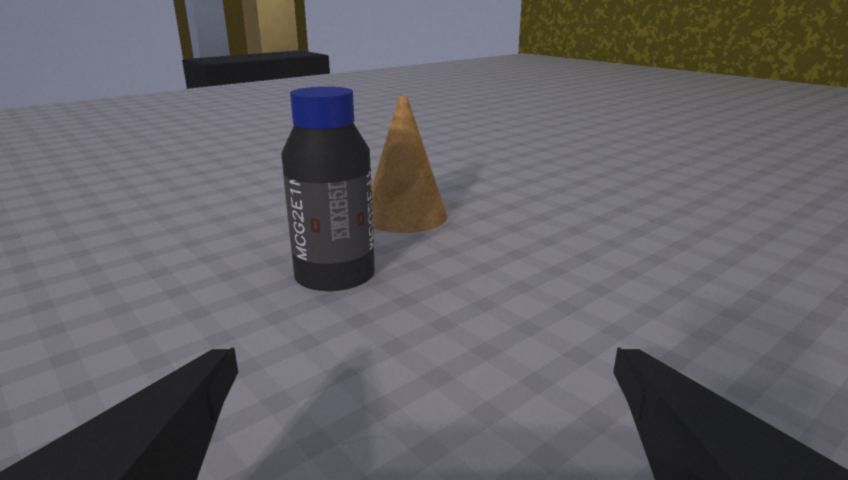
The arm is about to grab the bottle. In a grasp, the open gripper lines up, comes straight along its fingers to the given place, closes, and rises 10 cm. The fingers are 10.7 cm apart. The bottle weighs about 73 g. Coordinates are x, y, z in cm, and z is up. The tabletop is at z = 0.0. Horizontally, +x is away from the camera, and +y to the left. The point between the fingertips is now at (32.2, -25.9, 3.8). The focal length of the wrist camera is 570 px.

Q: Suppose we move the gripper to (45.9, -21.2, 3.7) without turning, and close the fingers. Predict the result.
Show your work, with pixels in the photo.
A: Open fingertips: (224, 197) and (437, 197)
Their height above the table: 3.7 cm
Way in: clear.
The fingers overlap it by 3.0 cm from their tips.
Width at the pads: 4.0 cm
Once gripped, the pads press on it head-on.
Weight: about 73 g
Center of mass: (329, 197)
The pads can hold that.
Answer: It's held firmly, and lifts cleanly.

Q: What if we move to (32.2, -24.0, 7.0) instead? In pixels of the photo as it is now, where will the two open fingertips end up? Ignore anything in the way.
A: (145, 254) and (557, 254)

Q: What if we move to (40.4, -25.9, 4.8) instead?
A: (294, 218) and (556, 218)

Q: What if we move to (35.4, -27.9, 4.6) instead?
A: (322, 278) and (648, 278)
